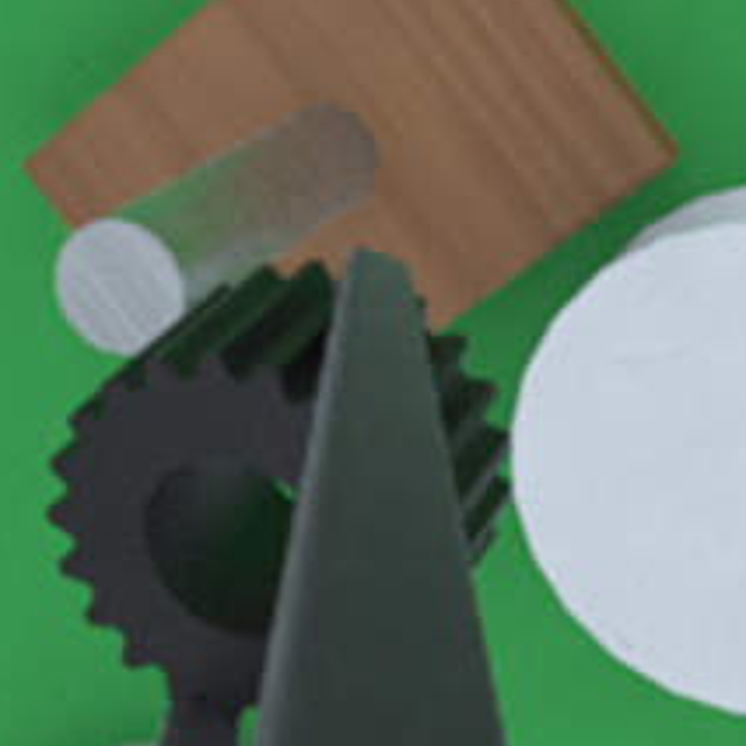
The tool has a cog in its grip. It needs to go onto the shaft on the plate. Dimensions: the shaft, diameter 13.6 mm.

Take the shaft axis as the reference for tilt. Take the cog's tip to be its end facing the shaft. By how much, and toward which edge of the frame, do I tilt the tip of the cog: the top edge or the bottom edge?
5° toward the bottom edge

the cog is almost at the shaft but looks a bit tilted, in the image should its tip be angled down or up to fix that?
its tip should be angled down.

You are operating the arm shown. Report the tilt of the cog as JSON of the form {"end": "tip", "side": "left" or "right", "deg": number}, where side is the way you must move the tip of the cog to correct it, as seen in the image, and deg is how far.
{"end": "tip", "side": "left", "deg": 3}

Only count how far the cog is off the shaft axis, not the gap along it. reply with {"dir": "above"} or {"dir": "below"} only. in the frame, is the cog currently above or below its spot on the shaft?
{"dir": "below"}

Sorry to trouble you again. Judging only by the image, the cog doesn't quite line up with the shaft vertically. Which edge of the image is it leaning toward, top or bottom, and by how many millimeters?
Bottom, 9.7 mm

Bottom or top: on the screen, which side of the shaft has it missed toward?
bottom

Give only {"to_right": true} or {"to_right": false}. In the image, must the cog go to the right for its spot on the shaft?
{"to_right": false}
